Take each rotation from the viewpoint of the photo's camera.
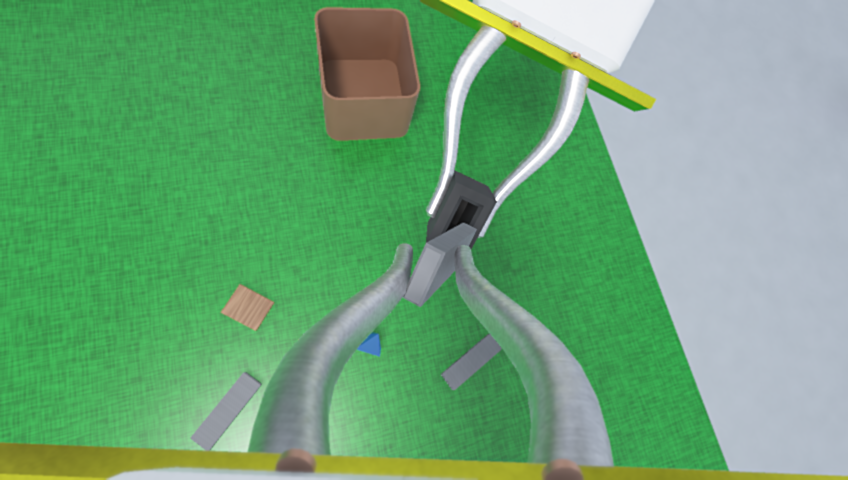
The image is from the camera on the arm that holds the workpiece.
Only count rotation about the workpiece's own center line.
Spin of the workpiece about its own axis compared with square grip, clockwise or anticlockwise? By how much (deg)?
Clockwise, 23°
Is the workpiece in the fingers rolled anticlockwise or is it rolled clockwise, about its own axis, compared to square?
Clockwise
